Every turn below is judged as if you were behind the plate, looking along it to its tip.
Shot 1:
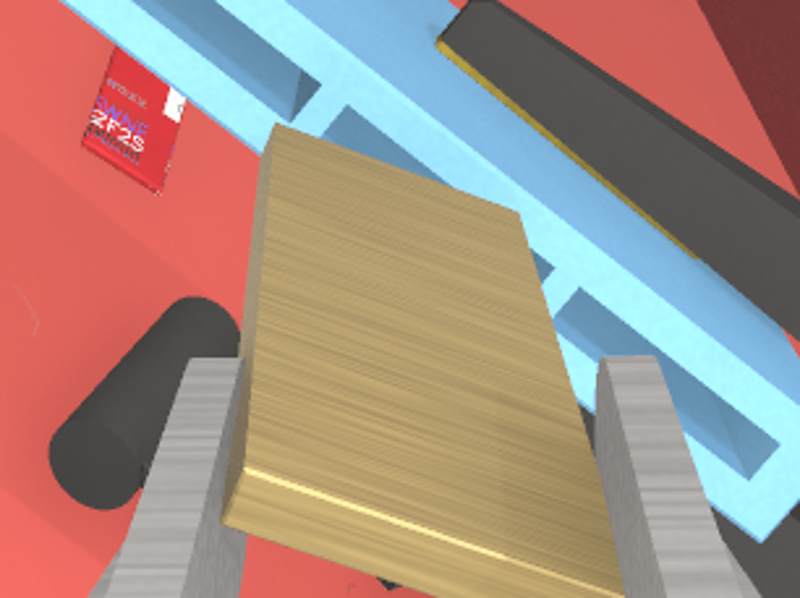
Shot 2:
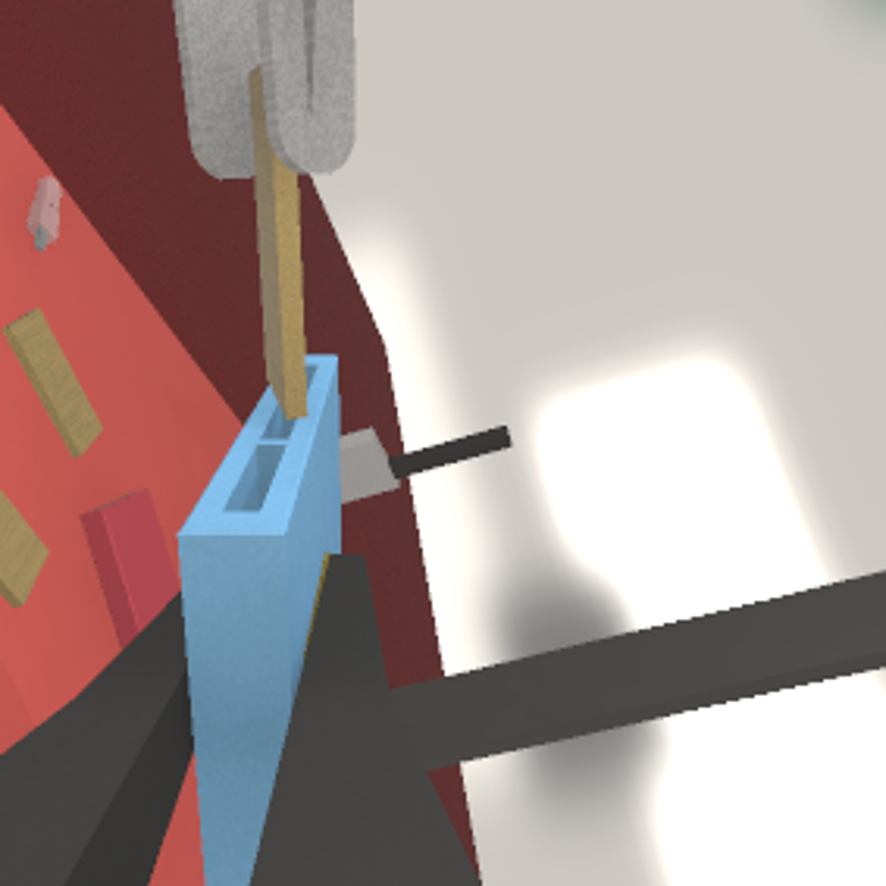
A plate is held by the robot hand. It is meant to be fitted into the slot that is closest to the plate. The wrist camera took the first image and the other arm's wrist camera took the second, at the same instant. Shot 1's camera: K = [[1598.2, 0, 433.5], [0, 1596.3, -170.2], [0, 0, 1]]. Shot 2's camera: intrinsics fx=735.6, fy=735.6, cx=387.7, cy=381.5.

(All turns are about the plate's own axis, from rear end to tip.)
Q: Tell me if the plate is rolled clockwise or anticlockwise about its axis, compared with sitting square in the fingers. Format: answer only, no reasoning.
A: Clockwise
